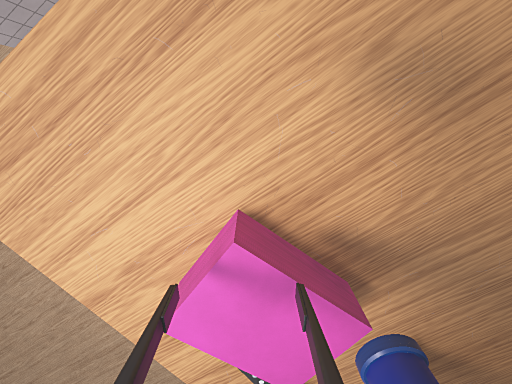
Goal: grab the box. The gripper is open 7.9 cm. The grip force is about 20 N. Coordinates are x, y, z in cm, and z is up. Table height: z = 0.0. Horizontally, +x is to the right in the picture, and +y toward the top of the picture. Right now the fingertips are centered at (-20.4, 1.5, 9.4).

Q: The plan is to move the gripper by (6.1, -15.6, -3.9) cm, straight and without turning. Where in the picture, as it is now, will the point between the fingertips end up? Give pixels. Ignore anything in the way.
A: (299, 374)

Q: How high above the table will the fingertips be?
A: 5.4 cm

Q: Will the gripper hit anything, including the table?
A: Yes.

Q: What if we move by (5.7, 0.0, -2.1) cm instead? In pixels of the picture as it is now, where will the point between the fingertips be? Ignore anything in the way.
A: (314, 268)

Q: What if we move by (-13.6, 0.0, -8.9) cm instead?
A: (111, 226)

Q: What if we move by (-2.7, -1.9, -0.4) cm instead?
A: (200, 306)
